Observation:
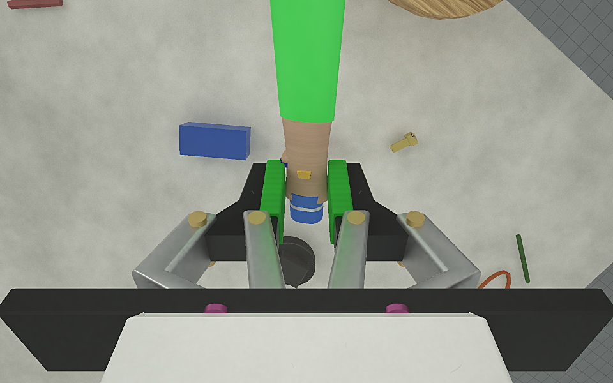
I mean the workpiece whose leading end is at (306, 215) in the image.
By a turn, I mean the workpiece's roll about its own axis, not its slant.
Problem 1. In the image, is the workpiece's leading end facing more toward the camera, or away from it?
Away
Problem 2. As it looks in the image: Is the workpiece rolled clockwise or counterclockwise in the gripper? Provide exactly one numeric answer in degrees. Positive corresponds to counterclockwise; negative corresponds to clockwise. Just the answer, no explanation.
-12
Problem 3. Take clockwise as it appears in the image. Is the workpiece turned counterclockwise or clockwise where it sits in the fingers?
Clockwise
